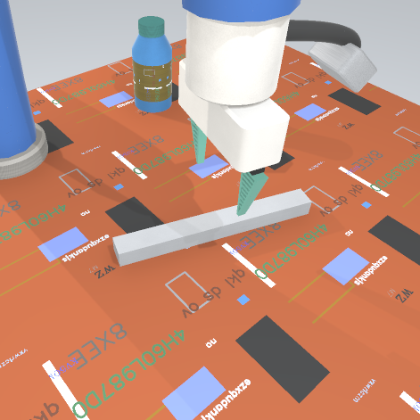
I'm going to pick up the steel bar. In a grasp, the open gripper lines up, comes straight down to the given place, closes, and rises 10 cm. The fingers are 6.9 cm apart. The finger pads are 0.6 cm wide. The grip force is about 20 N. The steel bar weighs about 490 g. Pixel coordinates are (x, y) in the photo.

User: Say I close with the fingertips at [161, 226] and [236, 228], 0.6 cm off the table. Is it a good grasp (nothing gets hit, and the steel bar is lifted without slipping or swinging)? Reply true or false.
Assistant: false
